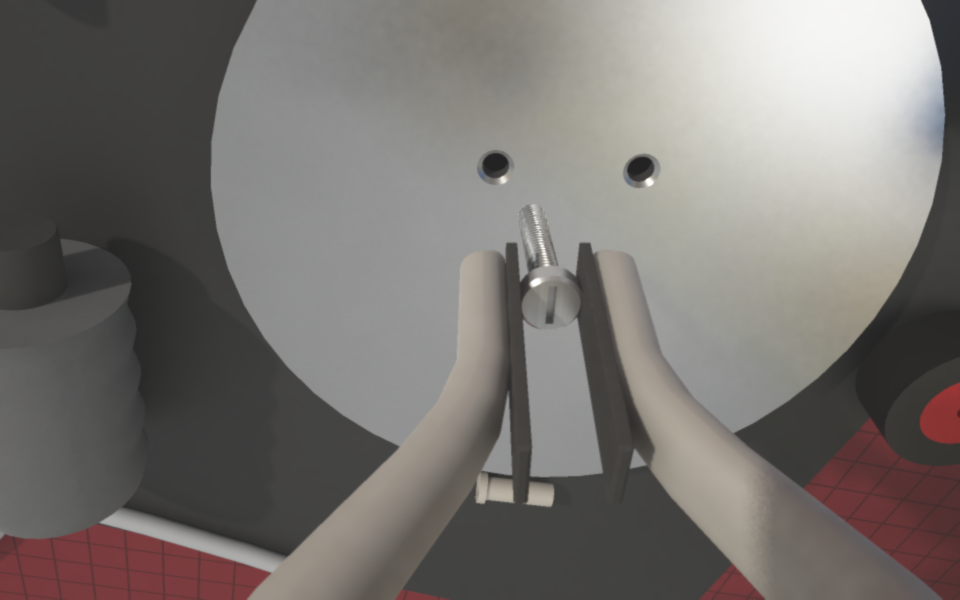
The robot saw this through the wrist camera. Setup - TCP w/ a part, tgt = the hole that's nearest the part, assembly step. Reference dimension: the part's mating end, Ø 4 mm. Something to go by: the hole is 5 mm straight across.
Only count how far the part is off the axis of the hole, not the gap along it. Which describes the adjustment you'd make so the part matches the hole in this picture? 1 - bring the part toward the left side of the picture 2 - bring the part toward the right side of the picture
1
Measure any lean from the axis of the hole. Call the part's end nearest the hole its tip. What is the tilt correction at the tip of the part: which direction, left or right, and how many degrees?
Right, 2°
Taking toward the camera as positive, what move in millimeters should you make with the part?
-3.6 mm
